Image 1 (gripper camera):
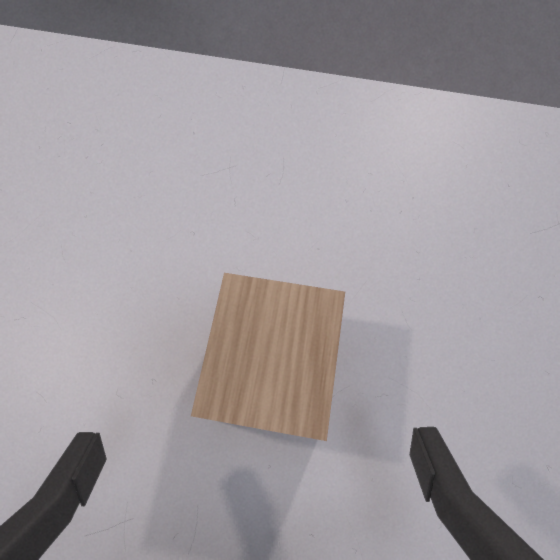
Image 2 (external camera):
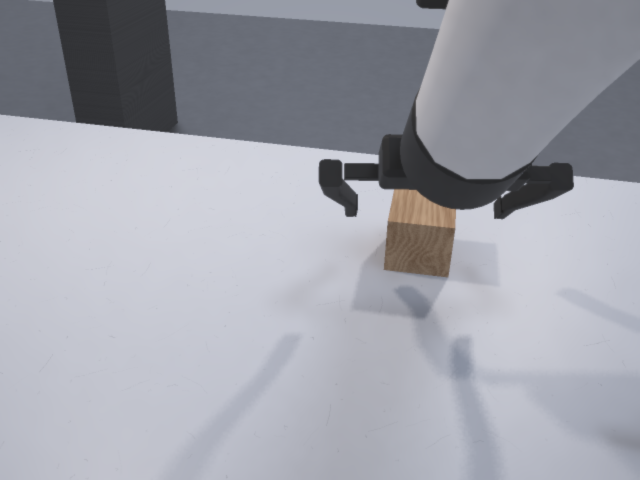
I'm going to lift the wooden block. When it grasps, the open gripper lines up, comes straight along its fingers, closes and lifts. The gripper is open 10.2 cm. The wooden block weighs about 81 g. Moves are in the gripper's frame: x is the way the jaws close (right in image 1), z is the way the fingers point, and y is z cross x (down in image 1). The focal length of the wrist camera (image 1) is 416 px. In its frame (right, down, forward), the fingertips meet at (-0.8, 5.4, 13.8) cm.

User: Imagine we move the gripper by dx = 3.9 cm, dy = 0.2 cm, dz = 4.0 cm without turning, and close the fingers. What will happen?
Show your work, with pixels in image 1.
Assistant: Open fingertips: (232, 373) and (475, 369)
Their height above the table: 3.0 cm
Way in: a finger hits the wooden block at (225, 421).
Answer: A finger hits the wooden block on the way in.

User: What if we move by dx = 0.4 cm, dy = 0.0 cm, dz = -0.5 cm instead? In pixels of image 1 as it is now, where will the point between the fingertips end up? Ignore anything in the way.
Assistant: (268, 454)

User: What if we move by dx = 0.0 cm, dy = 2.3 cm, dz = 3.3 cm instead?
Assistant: (263, 423)

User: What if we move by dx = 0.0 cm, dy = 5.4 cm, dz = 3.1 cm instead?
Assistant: (265, 478)

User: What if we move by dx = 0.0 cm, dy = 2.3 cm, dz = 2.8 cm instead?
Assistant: (262, 432)

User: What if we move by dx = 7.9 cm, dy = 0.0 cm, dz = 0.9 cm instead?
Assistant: (485, 420)

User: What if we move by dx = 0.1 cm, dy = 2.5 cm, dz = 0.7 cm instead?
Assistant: (263, 479)

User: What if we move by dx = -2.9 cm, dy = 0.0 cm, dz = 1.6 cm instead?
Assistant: (180, 410)
